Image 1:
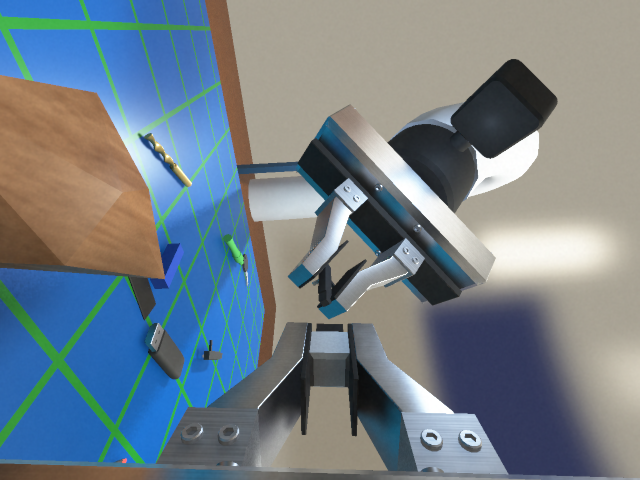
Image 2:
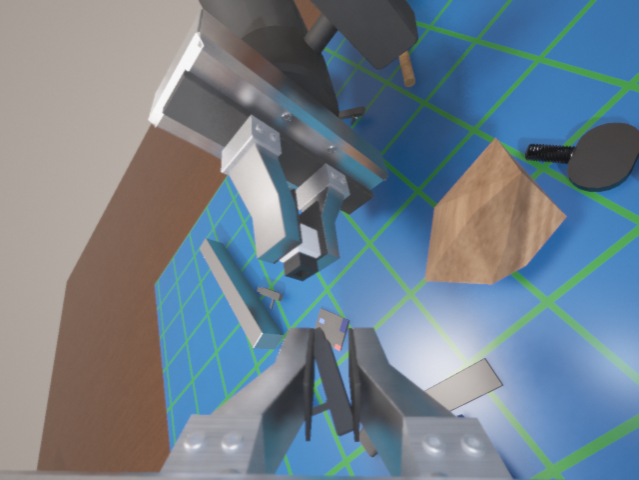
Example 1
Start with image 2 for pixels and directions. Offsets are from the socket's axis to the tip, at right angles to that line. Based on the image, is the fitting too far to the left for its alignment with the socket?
No

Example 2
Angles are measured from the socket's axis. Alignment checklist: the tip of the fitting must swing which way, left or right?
right

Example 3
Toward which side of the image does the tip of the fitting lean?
Left

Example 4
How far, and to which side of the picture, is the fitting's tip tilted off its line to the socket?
9° to the left

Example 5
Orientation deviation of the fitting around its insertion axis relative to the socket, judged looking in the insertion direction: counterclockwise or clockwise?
clockwise

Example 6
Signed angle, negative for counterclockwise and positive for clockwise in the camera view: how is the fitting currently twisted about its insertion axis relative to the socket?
31°

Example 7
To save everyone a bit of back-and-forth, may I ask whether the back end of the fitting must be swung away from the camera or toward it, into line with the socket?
Away

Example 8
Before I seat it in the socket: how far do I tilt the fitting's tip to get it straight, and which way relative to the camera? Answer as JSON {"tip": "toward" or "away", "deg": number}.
{"tip": "toward", "deg": 7}

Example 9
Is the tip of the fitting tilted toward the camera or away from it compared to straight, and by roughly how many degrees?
Away from the camera, 7°

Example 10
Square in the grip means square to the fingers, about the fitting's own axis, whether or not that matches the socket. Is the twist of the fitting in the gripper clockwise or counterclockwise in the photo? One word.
counterclockwise

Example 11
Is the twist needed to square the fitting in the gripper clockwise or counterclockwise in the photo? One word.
clockwise
